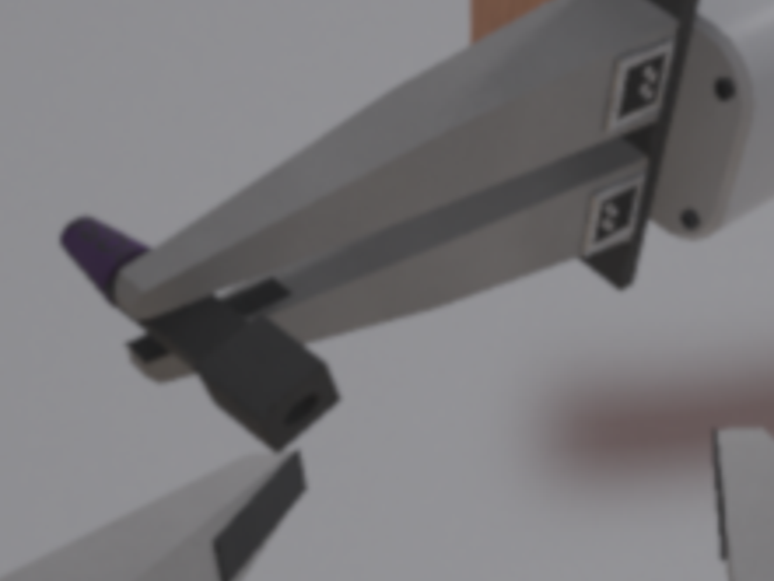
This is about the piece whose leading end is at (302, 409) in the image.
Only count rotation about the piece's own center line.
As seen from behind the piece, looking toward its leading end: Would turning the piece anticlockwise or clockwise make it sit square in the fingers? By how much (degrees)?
Anticlockwise, 14.1 degrees
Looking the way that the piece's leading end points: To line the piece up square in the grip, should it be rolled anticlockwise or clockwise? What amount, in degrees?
Anticlockwise, 14.1 degrees
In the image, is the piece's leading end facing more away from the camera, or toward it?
Toward
